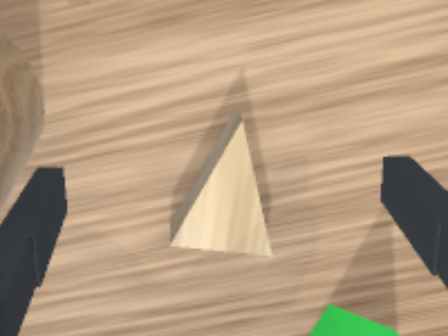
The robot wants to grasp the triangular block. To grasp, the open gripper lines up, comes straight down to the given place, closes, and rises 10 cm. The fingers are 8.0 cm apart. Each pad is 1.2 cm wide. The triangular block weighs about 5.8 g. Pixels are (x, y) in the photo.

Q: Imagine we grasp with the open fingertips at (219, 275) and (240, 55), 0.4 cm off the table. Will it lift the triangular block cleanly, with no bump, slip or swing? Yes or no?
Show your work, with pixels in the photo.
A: Way in: clear.
The fingers overlap it by 0.8 cm from their tips.
Width at the pads: 4.6 cm
Once gripped, the pads press on it head-on.
Weight: about 5.8 g
Center of mass: (226, 199), 0.8 cm horizontally from the middle of where it's gripped
The pads can hold that.
Answer: Yes
